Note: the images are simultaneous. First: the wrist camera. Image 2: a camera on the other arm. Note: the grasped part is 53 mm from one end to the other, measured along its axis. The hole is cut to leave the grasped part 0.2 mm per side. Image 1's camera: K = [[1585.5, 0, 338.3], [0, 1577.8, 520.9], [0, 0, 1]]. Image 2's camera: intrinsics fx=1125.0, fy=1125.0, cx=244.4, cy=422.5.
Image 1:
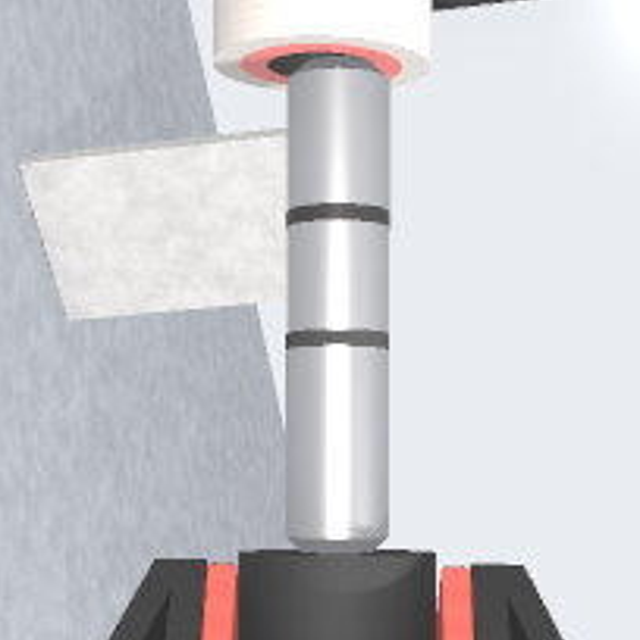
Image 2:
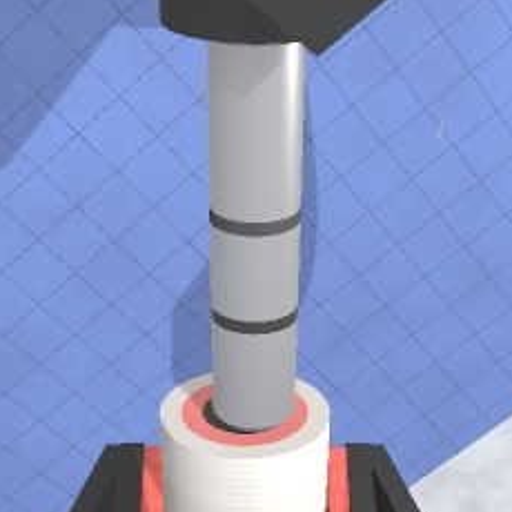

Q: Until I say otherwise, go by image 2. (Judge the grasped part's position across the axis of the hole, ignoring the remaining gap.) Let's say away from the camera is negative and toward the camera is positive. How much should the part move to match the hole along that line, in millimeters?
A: -1.1 mm
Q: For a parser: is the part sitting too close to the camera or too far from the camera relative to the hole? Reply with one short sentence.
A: It is too close to the camera.
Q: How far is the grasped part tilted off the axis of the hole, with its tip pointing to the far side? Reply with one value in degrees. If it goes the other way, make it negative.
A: 1
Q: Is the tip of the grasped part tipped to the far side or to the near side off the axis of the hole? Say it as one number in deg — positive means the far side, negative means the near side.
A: 1
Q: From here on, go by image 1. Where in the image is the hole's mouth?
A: (321, 66)
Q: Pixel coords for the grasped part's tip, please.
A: (338, 66)
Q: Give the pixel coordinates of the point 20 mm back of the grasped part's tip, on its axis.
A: (337, 390)
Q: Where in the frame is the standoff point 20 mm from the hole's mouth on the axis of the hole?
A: (316, 388)
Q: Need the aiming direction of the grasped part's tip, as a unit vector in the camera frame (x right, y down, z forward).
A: [0.00, -1.00, -0.02]
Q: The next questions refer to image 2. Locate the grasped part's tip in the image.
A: (253, 416)
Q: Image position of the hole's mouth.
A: (244, 411)
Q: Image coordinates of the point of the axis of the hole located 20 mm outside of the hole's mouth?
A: (244, 165)
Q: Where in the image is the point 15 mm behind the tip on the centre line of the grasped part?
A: (254, 238)
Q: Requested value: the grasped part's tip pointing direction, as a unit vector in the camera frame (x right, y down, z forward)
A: [0.00, 0.84, 0.55]
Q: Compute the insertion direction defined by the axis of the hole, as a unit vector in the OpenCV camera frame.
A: [0.00, 0.85, 0.53]
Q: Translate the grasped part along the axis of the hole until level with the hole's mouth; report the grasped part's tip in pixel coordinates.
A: (253, 418)
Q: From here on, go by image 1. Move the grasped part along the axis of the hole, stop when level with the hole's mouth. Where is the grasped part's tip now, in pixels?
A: (338, 63)
